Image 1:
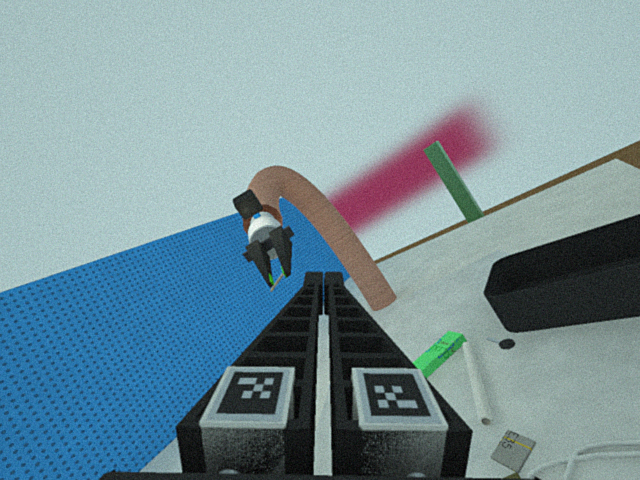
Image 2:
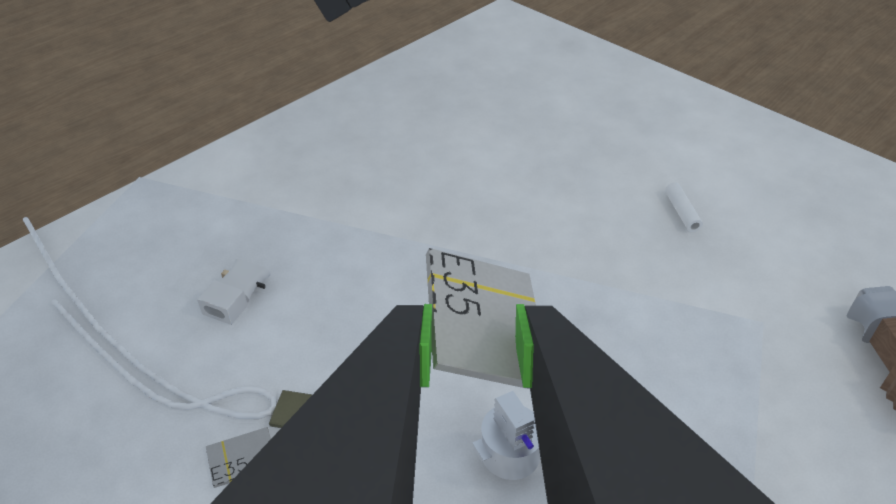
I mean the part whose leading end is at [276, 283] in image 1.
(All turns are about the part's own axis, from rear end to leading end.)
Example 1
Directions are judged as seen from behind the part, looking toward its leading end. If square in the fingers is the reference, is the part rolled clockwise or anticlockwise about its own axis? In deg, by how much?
22° clockwise

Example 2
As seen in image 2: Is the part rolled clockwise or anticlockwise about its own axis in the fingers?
Clockwise

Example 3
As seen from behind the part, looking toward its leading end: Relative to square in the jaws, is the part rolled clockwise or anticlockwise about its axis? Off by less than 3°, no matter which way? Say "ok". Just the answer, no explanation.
Clockwise

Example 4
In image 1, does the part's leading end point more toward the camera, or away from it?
Toward

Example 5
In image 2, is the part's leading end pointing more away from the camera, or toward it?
Away
